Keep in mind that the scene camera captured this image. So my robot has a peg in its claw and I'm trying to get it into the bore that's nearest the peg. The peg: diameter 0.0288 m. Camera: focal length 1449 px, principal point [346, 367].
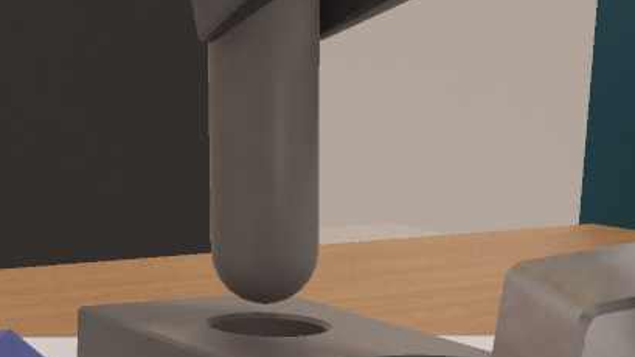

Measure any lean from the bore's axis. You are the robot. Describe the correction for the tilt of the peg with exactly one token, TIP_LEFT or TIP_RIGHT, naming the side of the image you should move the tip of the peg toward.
TIP_LEFT
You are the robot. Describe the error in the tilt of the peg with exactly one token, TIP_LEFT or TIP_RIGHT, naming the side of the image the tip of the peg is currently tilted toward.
TIP_RIGHT
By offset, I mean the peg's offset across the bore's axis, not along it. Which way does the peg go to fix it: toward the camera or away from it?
Toward the camera, 7 mm.
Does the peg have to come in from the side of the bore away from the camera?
Yes
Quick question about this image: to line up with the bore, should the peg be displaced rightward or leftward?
It should be displaced rightward.
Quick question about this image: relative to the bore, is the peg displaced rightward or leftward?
It's displaced leftward.
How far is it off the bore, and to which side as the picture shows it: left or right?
1 mm to the left
